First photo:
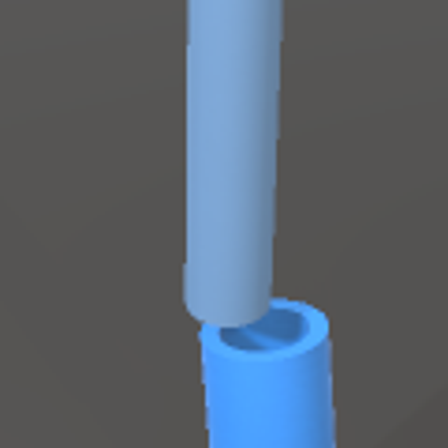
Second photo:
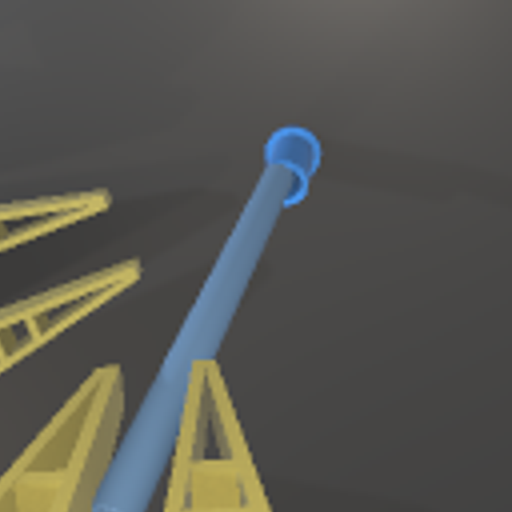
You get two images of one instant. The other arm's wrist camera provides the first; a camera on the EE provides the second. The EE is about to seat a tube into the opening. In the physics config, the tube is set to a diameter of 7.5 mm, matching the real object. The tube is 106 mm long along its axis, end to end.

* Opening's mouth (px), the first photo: (264, 329)
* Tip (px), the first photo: (228, 300)
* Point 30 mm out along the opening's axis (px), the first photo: (242, 9)
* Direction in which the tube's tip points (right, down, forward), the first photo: [-0.11, 0.81, 0.57]
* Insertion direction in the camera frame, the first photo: [0.00, 0.91, 0.42]
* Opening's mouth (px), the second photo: (285, 183)
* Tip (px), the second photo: (278, 177)
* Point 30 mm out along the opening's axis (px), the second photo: (273, 227)
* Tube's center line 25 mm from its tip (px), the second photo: (253, 228)
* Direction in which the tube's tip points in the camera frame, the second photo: [0.19, -0.41, 0.89]
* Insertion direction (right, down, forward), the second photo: [0.06, -0.27, 0.96]
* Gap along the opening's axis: 3.1 mm
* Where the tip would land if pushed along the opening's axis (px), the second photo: (279, 173)
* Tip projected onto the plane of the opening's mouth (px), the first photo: (230, 331)

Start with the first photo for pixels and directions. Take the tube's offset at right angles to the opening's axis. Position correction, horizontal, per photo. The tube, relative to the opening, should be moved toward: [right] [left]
Right

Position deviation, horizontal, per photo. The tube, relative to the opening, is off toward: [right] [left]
Left

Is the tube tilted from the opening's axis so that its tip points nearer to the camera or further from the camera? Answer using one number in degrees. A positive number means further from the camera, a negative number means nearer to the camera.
11

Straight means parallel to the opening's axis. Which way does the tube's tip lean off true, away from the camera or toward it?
Away
